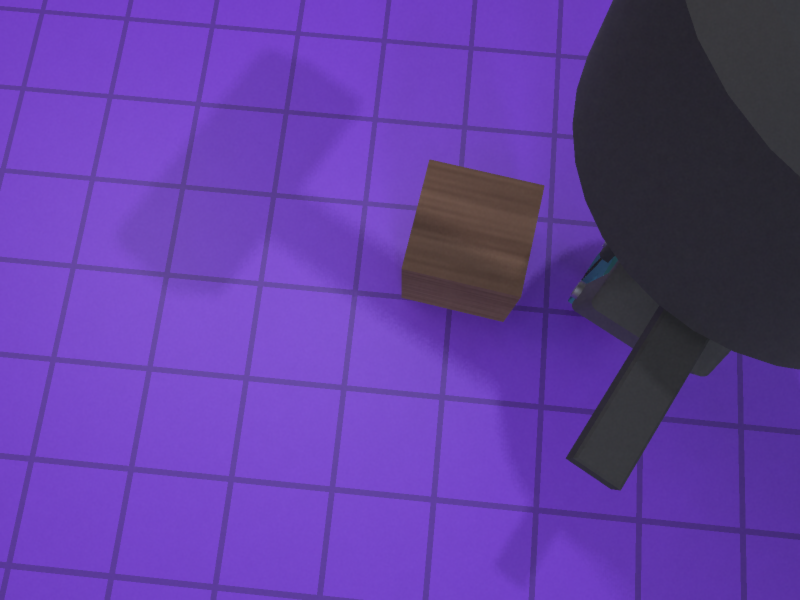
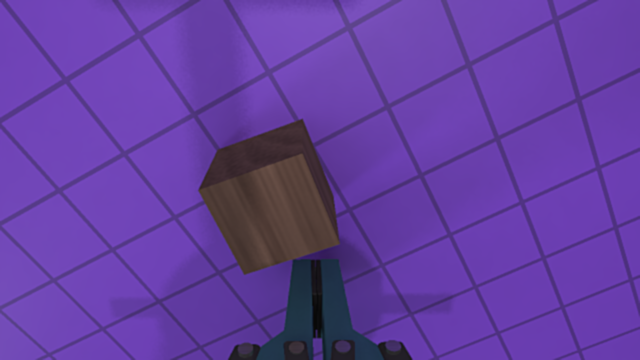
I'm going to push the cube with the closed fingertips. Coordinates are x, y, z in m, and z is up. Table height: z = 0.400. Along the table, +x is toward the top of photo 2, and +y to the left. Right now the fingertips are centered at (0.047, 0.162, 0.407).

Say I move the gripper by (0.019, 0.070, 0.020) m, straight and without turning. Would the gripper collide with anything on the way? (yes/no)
no
